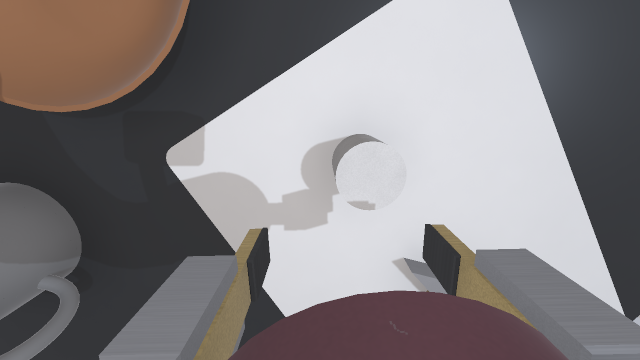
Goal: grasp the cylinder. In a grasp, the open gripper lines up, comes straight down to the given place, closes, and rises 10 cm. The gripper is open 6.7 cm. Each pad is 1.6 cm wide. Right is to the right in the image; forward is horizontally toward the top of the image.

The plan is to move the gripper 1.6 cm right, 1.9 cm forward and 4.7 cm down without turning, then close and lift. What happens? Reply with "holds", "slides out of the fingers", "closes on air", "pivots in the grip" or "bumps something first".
holds
